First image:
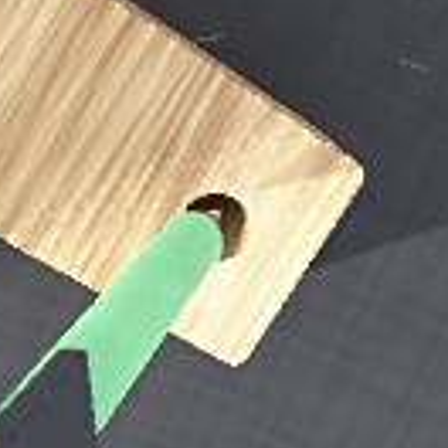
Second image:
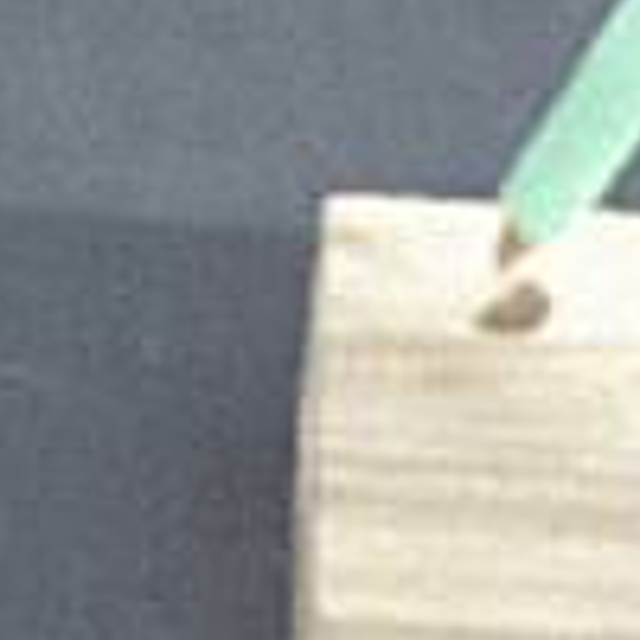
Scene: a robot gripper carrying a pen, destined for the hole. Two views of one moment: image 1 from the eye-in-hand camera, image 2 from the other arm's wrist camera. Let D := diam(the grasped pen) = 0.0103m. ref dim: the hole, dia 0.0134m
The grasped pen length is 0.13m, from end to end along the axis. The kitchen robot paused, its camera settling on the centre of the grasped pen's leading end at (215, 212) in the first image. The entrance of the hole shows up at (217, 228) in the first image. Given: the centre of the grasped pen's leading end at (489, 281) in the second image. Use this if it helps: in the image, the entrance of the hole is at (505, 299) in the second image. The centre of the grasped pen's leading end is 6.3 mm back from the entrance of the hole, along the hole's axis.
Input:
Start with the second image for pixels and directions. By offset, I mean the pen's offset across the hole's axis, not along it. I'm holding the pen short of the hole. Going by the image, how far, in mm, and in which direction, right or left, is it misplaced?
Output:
2.7 mm, left
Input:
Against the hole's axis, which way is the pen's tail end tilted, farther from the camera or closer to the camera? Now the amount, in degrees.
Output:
closer, 12°
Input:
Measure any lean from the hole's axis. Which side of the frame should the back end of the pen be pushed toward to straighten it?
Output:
Left
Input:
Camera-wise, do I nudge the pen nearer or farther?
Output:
farther
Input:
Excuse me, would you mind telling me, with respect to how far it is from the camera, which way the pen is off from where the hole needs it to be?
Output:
Too near the camera
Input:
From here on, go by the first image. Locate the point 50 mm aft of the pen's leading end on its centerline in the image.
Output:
(146, 299)
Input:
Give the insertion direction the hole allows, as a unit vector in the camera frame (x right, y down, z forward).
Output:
[-0.30, -0.38, 0.88]
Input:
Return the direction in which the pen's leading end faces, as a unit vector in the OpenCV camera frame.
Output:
[0.01, -0.42, 0.91]
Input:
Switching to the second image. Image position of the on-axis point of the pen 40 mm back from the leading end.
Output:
(603, 112)
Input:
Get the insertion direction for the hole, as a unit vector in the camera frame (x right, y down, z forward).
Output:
[-0.05, 0.67, 0.74]
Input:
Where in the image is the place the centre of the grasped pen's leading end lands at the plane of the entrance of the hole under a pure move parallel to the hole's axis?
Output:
(482, 314)
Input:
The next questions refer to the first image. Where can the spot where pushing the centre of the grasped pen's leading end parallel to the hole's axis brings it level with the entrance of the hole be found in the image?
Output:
(211, 205)
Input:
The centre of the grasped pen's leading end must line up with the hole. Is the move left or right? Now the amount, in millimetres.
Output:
right, 0.6 mm
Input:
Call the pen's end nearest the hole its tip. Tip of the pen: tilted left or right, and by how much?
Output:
Right by 18°
